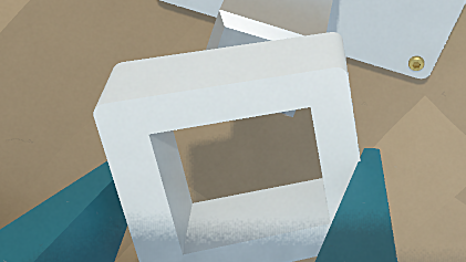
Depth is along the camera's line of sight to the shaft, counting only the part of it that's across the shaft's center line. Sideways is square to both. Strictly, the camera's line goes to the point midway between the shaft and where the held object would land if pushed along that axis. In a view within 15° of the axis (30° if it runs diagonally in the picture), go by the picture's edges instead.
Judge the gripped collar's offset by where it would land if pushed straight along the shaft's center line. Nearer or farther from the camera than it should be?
farther
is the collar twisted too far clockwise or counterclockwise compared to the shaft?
counterclockwise
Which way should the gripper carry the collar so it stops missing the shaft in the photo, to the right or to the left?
It should carry it to the left.
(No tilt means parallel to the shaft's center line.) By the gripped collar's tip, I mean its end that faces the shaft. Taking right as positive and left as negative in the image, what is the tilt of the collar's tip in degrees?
-6°
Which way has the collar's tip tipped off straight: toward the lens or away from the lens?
Away from the lens, by 9°.
